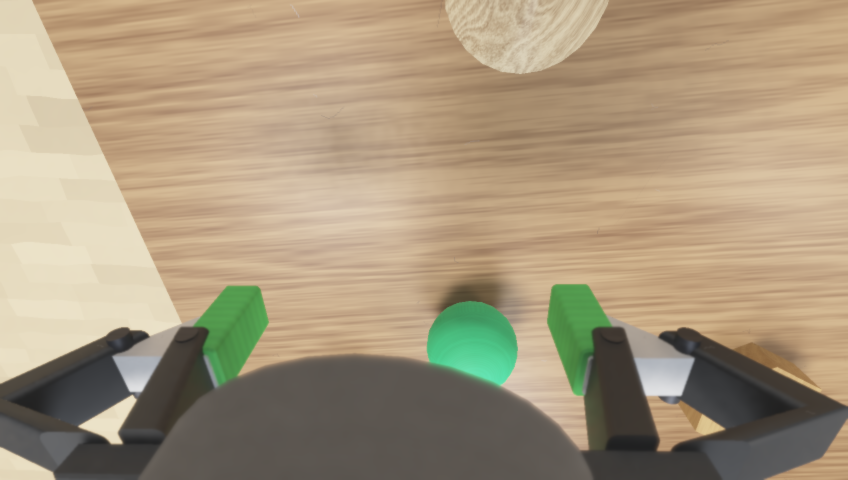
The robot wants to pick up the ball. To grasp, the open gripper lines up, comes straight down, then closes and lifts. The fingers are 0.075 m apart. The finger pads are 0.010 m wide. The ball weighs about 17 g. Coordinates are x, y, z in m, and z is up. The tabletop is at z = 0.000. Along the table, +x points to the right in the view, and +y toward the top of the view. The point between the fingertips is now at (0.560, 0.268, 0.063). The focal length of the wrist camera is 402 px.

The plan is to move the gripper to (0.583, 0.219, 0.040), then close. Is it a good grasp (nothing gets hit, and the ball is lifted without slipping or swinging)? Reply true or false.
false

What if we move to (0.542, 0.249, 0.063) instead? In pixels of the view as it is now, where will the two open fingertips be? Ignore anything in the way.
(215, 355) and (474, 356)

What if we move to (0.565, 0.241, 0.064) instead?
(294, 380) and (551, 382)

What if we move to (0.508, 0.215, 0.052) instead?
(159, 404) and (368, 406)

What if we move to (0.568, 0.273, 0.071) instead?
(281, 306) and (594, 305)
